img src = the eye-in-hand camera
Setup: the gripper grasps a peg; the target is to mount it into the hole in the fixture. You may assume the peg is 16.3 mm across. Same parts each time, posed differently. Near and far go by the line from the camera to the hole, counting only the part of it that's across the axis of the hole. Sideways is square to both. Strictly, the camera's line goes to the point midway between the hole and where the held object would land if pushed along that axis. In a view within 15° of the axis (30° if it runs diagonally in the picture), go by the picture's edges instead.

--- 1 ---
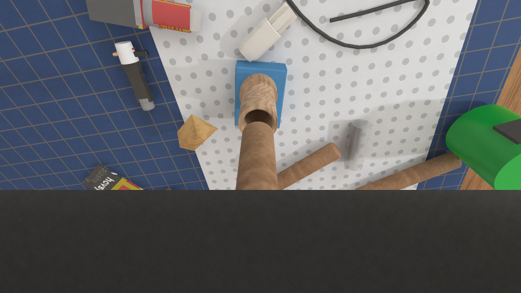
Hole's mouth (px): [258, 124]
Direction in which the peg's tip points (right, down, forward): [0.00, -0.57, 0.82]

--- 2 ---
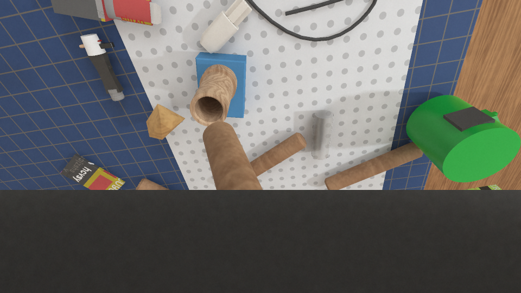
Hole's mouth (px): [208, 110]
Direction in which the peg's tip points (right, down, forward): [-0.33, -0.56, 0.76]

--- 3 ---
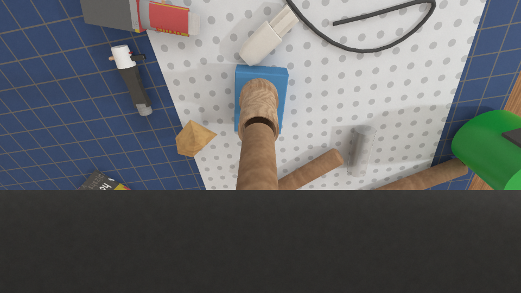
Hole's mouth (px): [258, 131]
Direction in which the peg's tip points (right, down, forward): [0.00, -0.56, 0.83]
